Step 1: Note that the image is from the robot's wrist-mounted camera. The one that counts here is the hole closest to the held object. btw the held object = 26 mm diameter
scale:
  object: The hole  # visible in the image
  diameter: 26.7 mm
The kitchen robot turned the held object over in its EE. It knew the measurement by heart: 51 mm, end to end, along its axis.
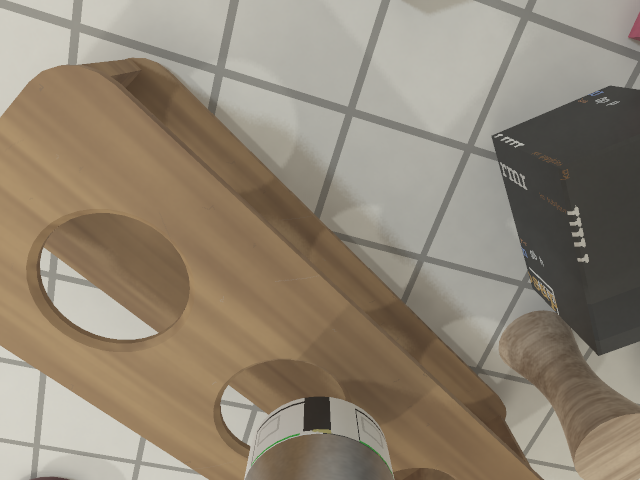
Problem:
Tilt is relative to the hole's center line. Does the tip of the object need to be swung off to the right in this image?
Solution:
No.

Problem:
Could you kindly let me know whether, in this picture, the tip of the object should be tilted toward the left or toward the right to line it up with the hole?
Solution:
The tip should be tilted toward the left.

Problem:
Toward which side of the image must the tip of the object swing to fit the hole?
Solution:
Left

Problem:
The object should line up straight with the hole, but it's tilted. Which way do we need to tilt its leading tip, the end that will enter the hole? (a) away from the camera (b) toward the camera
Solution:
b

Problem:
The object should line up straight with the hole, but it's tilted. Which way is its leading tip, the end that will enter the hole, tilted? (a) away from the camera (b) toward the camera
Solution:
a

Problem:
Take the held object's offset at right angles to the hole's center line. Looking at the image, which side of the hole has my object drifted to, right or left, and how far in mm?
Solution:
Right, 7 mm
